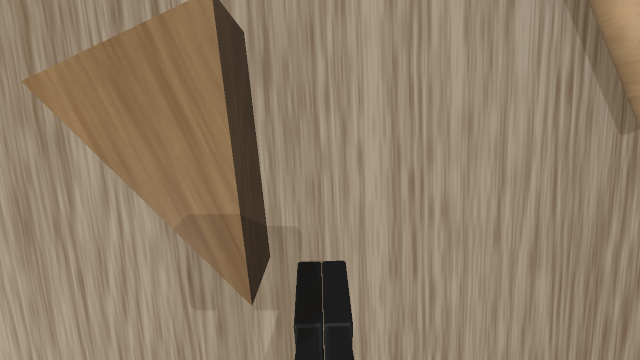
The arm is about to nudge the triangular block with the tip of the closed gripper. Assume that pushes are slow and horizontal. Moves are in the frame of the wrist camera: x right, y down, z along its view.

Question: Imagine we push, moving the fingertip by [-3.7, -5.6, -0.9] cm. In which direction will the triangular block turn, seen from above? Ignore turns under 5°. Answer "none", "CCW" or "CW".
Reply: none

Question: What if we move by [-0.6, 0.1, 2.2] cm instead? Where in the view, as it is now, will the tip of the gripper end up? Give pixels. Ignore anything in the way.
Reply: [307, 269]

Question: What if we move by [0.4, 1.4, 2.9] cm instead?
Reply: [330, 292]
